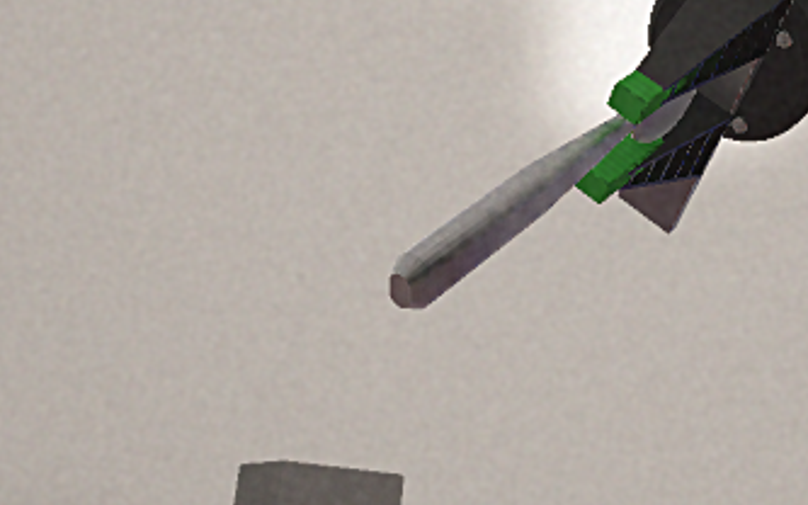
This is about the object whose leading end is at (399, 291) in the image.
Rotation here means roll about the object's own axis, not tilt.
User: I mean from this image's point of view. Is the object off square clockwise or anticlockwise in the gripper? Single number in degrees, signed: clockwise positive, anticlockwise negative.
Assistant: -19

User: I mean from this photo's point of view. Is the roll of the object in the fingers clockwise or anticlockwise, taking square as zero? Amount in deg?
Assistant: Anticlockwise, 19°

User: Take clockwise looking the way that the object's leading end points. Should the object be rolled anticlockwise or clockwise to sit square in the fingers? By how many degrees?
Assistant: Anticlockwise, 19°
